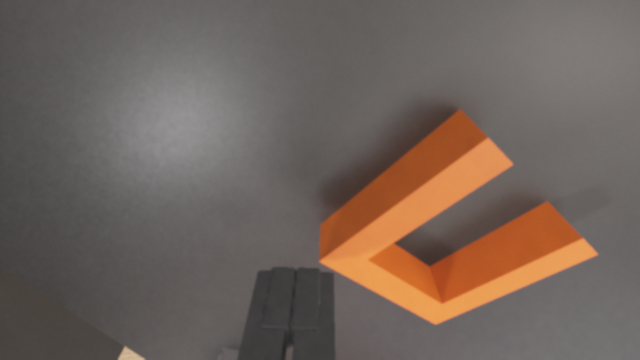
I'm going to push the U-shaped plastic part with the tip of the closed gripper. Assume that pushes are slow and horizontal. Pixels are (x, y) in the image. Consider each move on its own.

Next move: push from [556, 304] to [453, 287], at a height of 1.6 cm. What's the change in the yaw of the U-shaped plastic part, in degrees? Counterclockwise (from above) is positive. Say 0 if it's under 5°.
-14

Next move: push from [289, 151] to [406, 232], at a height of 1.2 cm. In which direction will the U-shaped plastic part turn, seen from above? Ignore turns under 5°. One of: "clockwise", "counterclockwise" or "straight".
straight

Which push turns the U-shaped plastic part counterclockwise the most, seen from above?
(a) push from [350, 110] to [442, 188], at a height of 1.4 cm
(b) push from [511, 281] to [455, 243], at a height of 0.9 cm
(b)

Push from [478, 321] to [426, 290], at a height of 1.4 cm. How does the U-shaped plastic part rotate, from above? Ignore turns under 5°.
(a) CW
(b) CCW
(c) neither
a

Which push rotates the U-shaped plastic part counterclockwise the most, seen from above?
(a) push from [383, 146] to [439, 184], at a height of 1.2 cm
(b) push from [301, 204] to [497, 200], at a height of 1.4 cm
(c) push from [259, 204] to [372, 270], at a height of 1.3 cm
(c)

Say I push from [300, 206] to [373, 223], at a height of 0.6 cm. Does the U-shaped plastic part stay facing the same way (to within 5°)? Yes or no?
Yes

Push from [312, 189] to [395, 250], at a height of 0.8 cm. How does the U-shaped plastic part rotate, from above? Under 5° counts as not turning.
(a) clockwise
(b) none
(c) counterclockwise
c

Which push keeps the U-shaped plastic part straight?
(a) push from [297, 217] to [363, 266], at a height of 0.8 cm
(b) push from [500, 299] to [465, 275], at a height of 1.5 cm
(b)

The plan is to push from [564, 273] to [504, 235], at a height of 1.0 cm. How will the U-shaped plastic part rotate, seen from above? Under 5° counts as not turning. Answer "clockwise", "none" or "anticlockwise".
anticlockwise

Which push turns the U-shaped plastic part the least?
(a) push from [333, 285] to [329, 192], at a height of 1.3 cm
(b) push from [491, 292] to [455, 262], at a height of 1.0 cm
(b)
